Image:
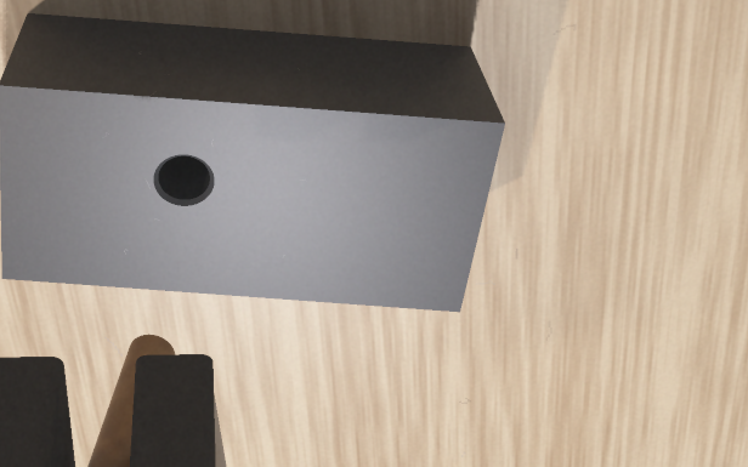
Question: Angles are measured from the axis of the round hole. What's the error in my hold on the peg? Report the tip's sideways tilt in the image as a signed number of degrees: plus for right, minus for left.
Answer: 8°
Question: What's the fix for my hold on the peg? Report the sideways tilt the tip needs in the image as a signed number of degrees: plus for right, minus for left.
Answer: -8°
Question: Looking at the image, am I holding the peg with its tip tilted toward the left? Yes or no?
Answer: No
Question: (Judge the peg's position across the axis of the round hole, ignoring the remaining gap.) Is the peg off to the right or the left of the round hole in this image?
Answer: The left
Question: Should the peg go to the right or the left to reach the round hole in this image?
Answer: The right
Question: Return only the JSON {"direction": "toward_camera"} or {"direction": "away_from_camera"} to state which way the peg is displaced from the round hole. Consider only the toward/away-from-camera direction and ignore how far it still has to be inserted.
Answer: {"direction": "away_from_camera"}
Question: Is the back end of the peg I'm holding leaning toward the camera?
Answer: Yes.
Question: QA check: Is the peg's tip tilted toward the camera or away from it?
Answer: The tip is tilted 3° away from the camera.
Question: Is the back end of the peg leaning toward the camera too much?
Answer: Yes
